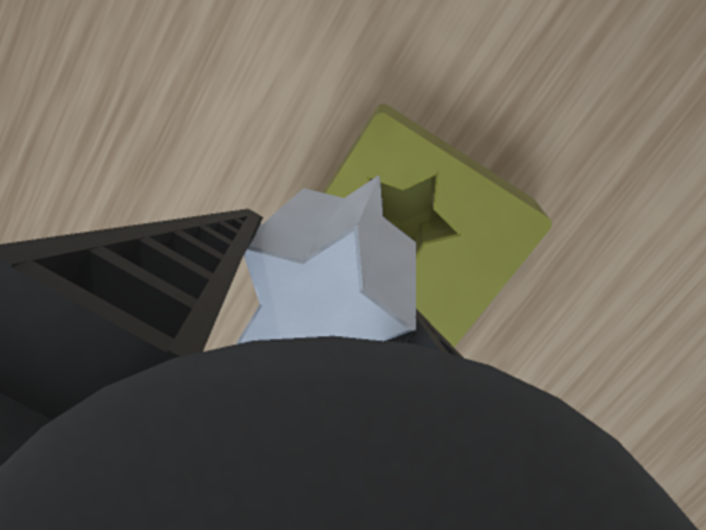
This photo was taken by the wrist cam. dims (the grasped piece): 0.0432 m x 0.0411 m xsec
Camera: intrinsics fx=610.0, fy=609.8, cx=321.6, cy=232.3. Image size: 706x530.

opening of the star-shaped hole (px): [404, 220]
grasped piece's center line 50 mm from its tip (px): [332, 273]
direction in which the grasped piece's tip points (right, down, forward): [0.15, -0.22, 0.96]
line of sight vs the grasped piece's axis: 14°
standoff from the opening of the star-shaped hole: 67.5 mm
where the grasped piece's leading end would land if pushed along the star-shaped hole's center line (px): [361, 184]
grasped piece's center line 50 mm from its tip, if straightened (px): [338, 291]

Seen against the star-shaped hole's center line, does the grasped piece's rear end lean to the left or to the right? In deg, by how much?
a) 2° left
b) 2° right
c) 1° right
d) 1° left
a

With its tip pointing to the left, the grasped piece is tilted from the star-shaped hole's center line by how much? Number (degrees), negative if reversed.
-2

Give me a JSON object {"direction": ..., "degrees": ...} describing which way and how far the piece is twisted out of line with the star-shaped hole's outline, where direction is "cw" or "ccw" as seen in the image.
{"direction": "ccw", "degrees": 7}

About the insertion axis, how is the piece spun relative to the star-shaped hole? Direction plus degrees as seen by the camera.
CCW 7°

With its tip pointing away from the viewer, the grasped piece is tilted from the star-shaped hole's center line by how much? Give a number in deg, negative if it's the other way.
6

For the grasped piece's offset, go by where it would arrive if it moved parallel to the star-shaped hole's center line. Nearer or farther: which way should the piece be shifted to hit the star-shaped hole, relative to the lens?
Farther
